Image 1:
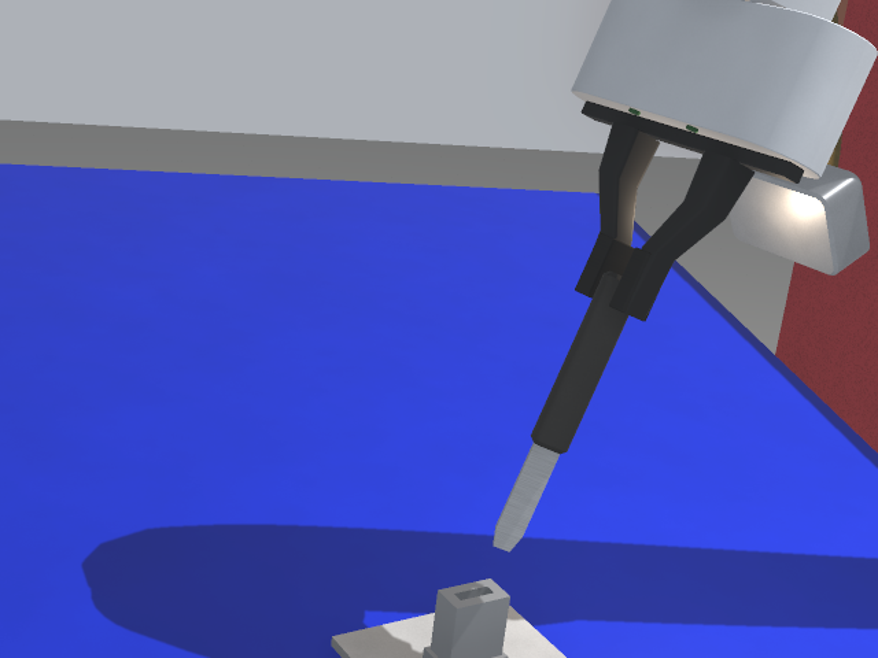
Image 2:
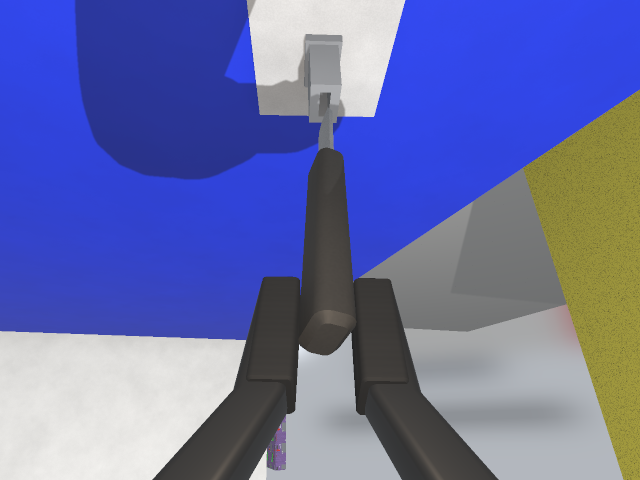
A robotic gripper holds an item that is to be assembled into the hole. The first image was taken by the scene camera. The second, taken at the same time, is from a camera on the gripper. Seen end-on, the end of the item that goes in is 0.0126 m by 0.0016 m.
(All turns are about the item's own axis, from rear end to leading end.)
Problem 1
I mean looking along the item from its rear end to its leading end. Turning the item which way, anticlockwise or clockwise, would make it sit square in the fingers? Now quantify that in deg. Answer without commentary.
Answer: anticlockwise, 20 degrees

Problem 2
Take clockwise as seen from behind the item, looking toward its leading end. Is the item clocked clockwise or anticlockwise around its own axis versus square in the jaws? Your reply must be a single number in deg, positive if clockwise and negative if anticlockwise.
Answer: 20
